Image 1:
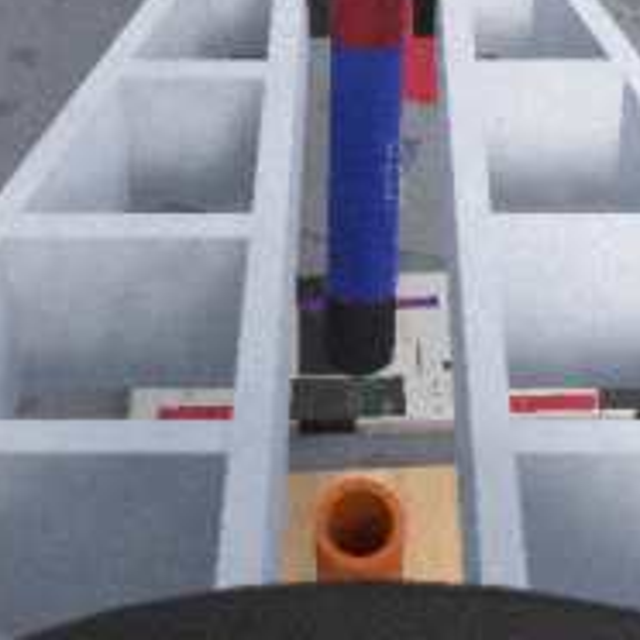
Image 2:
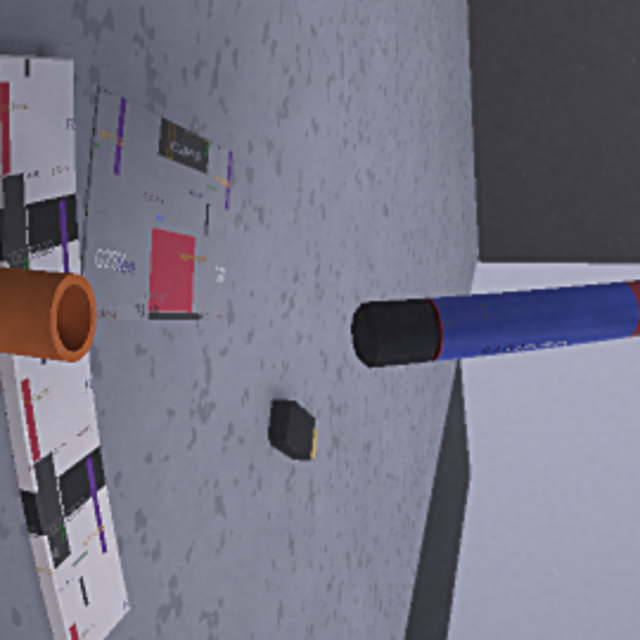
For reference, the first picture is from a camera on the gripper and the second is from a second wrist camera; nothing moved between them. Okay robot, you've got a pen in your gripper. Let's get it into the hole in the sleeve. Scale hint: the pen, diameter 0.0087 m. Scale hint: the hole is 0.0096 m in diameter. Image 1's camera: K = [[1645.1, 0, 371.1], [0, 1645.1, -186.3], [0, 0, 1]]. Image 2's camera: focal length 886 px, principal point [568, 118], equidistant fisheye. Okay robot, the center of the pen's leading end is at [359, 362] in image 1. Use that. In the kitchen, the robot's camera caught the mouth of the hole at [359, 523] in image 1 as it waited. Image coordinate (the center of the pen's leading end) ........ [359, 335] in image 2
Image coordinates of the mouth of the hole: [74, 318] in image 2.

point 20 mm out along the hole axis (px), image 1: [359, 458]
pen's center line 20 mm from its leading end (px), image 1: [363, 209]
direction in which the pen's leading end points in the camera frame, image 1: [-0.03, 0.98, 0.18]
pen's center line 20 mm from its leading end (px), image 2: [495, 323]
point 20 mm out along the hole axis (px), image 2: [198, 329]
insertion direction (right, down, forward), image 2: [-1.00, 0.00, 0.01]
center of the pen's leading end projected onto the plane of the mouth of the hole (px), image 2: [81, 314]
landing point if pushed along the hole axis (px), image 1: [359, 509]
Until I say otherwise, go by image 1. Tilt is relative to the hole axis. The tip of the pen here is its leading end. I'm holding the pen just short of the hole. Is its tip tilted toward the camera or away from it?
Toward the camera.
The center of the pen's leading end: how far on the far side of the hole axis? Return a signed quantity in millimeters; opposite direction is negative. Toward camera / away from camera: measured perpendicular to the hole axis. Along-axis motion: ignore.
2
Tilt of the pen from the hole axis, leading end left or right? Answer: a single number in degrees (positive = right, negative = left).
-1
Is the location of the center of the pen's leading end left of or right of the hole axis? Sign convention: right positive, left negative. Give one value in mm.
0
